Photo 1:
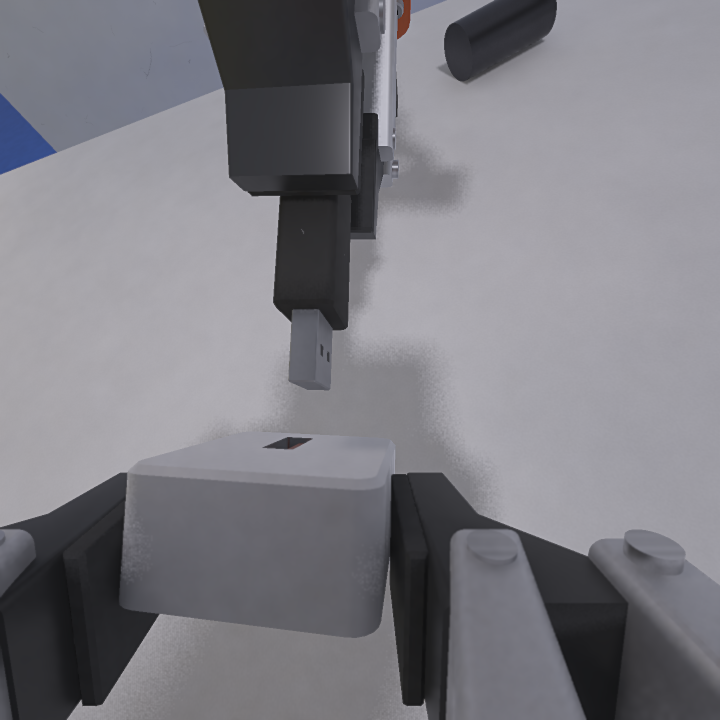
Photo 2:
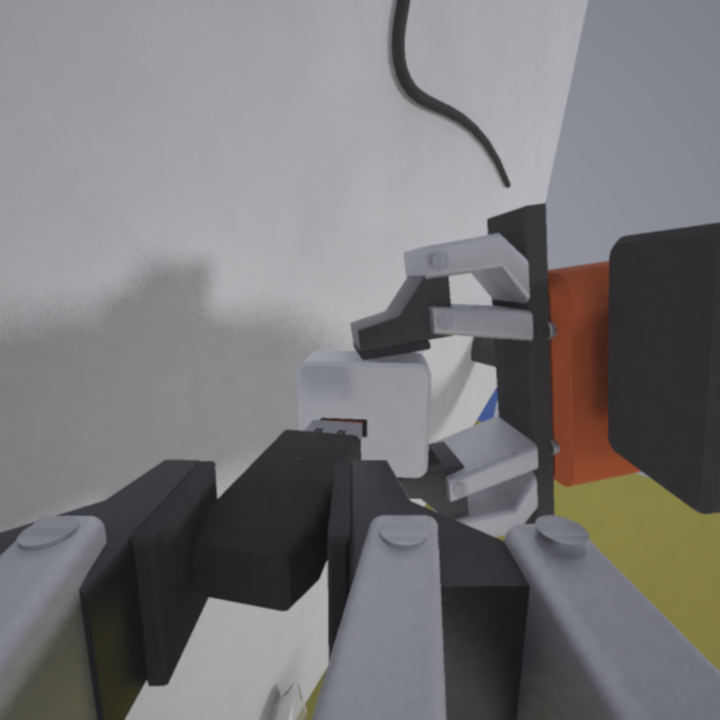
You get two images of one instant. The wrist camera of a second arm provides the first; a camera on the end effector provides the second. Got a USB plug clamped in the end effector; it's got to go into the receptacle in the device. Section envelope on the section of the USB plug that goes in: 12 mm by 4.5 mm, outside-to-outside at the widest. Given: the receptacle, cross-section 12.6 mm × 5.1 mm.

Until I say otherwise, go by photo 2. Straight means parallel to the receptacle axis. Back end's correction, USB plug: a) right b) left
a
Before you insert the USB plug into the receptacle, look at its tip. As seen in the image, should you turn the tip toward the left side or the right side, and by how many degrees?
The left side, 6 degrees
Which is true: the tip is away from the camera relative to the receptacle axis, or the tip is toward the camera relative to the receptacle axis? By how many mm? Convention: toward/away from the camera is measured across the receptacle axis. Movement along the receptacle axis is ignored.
Toward, 3.0 mm
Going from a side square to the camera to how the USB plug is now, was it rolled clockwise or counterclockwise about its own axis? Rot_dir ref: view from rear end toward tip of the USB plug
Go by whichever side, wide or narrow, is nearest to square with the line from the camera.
Counterclockwise
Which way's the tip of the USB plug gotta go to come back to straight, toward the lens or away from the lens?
Away
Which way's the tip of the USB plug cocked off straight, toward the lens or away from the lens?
Toward
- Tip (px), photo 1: (311, 386)
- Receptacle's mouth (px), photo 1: (289, 442)
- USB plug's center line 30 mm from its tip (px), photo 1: (317, 225)
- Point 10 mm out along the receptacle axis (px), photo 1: (292, 383)
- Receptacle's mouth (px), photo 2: (343, 427)
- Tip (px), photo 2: (337, 430)
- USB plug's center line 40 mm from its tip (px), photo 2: (259, 547)
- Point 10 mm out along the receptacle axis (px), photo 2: (338, 443)
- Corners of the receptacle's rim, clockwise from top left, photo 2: (320, 417), (367, 419), (367, 437), (320, 435)
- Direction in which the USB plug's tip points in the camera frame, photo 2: [0.21, -0.23, 0.95]
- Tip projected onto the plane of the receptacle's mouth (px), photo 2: (342, 415)
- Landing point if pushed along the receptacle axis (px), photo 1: (308, 443)
